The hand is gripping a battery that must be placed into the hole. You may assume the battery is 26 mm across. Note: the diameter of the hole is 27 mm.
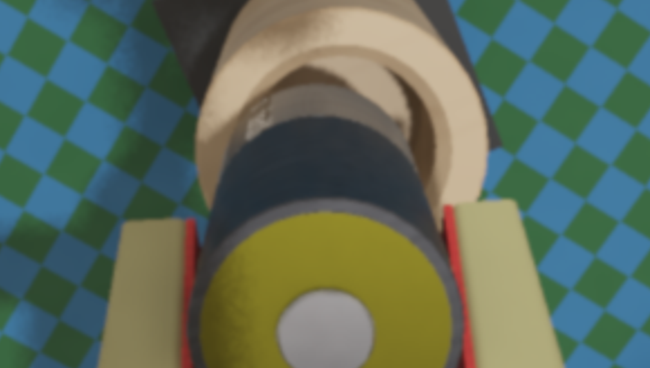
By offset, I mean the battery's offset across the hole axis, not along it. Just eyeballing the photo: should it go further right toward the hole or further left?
It should go further right.

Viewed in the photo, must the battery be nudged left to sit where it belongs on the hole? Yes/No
No

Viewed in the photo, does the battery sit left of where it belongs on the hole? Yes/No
Yes

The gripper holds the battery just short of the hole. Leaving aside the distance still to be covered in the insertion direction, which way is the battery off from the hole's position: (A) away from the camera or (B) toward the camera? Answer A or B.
A
